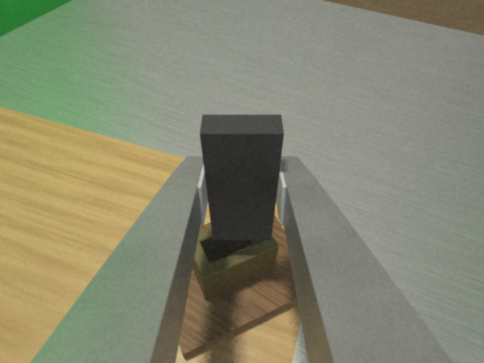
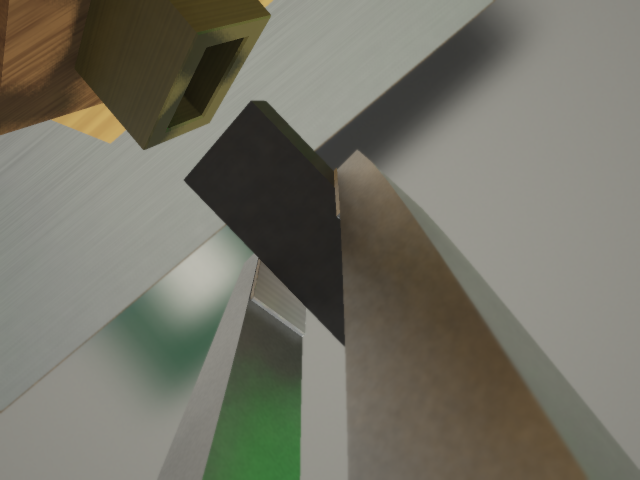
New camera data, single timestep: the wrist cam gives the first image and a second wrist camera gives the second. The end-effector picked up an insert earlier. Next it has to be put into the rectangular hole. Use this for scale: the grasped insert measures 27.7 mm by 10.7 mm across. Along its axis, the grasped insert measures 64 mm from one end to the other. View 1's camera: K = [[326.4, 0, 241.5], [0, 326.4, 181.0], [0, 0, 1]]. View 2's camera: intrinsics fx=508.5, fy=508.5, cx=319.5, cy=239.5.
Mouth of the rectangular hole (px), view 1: (232, 240)
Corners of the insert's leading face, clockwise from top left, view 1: (214, 221), (270, 221), (271, 240), (212, 240)

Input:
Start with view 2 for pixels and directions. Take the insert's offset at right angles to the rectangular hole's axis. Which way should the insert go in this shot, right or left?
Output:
It should go right.
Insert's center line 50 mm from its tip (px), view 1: (241, 154)

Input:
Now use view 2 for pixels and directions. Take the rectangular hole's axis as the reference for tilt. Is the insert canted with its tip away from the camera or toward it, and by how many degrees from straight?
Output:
Tip toward the camera, 2°

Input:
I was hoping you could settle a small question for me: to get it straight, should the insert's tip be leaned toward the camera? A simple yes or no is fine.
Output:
No
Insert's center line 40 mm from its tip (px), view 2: (332, 251)

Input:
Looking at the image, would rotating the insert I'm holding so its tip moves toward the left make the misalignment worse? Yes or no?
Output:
Yes
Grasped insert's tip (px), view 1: (242, 230)
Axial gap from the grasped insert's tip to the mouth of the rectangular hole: 14.2 mm
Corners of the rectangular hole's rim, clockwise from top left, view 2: (207, 48), (246, 38), (203, 116), (167, 131)
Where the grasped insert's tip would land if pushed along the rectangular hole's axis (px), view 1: (240, 244)
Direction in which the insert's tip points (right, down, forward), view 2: [-0.69, -0.72, -0.01]
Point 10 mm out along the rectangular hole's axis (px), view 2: (229, 115)
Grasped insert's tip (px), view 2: (224, 140)

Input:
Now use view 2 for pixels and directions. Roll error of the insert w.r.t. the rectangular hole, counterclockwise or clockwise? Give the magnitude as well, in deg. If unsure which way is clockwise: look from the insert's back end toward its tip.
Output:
Clockwise, 26°
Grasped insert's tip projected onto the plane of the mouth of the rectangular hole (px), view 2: (189, 99)

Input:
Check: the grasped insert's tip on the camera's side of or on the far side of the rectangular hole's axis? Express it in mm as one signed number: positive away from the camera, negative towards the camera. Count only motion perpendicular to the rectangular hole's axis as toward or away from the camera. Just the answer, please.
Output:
-0.5
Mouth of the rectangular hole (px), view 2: (205, 86)
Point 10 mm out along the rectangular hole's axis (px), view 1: (232, 230)
